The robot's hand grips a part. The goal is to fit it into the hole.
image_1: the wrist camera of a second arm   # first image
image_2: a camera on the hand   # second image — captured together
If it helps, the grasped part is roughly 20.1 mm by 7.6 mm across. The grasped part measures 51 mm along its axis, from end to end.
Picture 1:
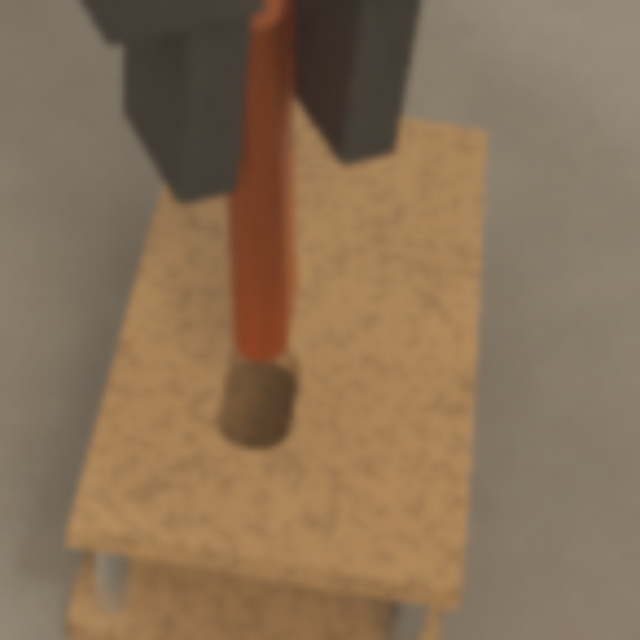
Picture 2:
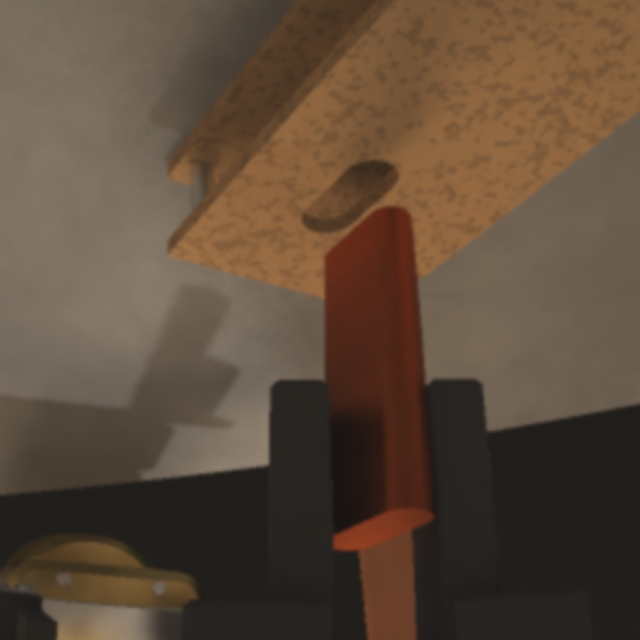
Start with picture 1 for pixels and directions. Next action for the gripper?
Tilt the part's tail end 7 degrees right, pivoting on its tip. Shift the part 4 mm toward the camera. Then push it straight in.

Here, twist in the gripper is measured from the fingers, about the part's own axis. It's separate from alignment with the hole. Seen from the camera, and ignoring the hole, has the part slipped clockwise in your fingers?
Yes

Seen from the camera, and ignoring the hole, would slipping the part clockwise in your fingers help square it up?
No
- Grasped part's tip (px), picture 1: [265, 313]
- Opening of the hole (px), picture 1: [259, 394]
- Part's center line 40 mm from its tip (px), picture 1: [257, 65]
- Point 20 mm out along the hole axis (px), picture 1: [273, 284]
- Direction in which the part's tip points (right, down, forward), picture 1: [0.08, 0.65, 0.75]
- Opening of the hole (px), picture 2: [348, 198]
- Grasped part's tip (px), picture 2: [367, 240]
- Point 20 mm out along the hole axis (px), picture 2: [363, 293]
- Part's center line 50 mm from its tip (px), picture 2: [376, 524]
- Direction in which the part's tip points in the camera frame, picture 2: [0.04, -0.82, 0.57]
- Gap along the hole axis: 12 mm
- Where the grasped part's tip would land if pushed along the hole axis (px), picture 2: [358, 186]
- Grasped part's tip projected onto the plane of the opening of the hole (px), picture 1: [257, 376]

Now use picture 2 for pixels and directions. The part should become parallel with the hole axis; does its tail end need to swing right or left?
Right

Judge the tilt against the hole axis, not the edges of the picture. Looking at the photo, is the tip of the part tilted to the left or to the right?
To the right.
